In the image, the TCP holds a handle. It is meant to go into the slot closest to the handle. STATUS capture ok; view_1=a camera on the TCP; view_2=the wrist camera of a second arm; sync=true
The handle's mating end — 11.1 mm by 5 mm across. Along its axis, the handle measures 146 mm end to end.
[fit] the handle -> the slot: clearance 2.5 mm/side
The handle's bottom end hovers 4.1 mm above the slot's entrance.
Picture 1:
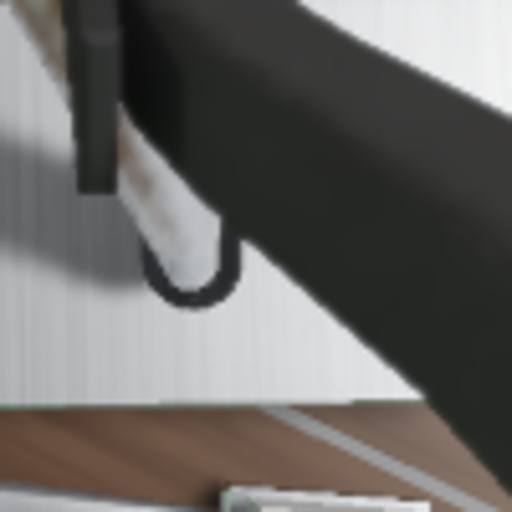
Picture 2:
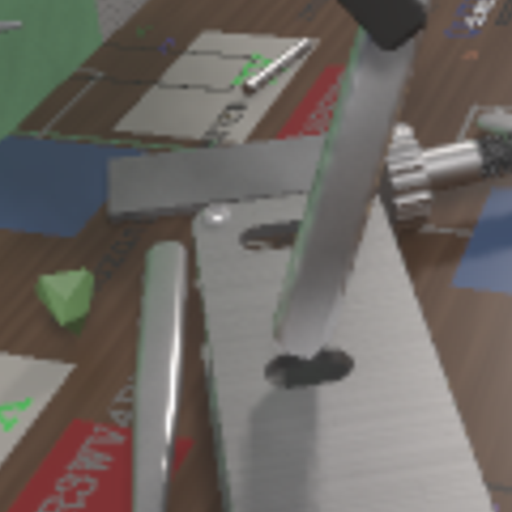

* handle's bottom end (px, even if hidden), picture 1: (201, 250)
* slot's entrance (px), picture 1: (191, 227)
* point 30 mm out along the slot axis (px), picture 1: (234, 220)
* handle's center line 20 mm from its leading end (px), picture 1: (153, 160)
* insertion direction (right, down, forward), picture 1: [0.00, 0.20, 0.98]
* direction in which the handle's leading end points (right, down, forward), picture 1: [0.31, 0.55, 0.77]
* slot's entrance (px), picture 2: (309, 367)
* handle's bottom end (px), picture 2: (294, 353)
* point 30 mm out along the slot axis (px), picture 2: (296, 227)
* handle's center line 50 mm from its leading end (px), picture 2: (376, 81)
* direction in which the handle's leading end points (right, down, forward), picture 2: [-0.28, 0.94, 0.19]
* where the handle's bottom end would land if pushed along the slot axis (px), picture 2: (296, 371)
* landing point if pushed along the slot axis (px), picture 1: (196, 251)
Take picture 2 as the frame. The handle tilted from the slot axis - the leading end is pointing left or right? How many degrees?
left, 21 degrees
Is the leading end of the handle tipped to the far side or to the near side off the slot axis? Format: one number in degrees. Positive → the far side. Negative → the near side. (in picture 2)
-21
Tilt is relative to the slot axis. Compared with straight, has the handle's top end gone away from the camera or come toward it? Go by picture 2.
Away
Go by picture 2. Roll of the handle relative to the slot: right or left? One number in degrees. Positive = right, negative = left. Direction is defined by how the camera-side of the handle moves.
-4
